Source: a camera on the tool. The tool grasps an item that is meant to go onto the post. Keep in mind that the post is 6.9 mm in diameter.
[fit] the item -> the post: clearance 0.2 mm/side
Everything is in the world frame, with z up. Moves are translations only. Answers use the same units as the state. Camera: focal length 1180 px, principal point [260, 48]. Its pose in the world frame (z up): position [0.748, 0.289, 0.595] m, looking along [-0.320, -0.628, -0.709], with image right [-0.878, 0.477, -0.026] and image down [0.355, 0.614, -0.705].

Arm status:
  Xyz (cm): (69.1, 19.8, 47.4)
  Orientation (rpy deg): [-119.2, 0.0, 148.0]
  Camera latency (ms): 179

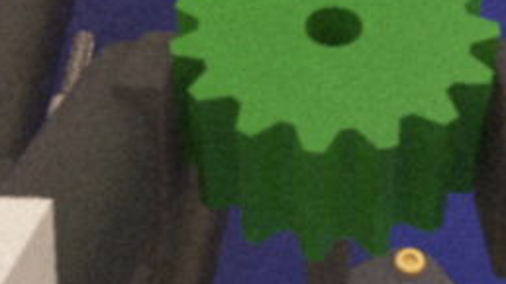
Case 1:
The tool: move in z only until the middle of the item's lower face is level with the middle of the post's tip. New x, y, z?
(69.1, 19.8, 45.0)
